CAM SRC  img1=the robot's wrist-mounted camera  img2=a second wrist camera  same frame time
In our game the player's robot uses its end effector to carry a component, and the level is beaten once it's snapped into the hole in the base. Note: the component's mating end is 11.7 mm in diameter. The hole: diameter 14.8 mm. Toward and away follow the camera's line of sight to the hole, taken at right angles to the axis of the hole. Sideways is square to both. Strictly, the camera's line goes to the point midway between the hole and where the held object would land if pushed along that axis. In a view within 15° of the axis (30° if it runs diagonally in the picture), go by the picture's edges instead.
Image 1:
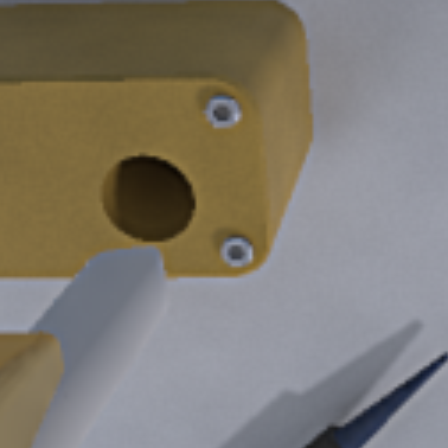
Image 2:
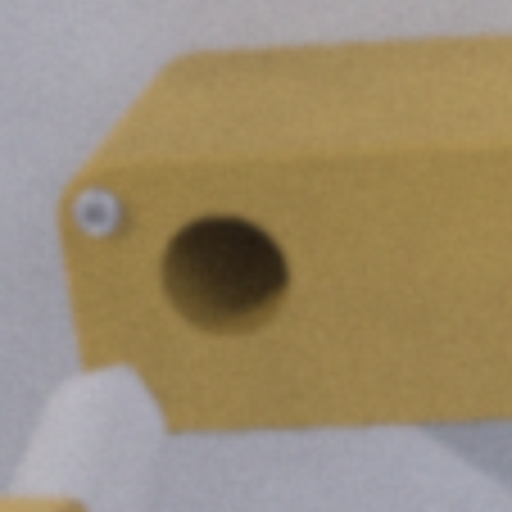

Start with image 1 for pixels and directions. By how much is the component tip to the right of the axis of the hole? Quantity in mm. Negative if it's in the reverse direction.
7
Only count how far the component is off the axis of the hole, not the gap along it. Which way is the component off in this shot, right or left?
It's off to the right.
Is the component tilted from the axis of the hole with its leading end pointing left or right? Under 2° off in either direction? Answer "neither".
Right
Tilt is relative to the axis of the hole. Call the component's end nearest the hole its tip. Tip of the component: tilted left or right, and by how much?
Right by 3°
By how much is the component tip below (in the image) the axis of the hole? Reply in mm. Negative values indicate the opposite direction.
-2
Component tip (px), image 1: (151, 255)
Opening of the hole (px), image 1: (148, 199)
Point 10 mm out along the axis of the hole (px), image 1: (129, 226)
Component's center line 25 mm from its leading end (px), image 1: (80, 349)
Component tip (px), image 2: (123, 378)
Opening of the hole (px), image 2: (224, 276)
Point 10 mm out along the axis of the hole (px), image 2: (209, 312)
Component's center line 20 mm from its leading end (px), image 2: (86, 480)
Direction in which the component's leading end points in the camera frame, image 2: [-0.10, -0.40, 0.91]
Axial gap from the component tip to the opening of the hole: 23 mm
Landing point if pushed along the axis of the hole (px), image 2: (167, 290)
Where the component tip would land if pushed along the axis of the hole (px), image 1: (190, 191)
